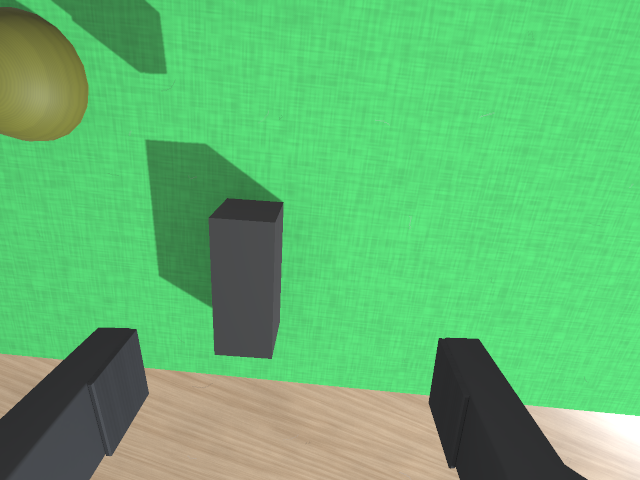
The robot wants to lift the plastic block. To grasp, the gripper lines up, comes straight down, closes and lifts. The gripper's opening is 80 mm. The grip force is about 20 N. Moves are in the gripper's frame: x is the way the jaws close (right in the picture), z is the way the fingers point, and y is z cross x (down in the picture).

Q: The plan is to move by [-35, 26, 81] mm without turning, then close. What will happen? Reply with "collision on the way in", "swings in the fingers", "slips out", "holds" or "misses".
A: holds

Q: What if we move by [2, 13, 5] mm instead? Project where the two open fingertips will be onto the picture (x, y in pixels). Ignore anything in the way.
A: [164, 385] and [430, 394]

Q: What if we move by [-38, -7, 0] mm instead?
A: [2, 335] and [295, 344]
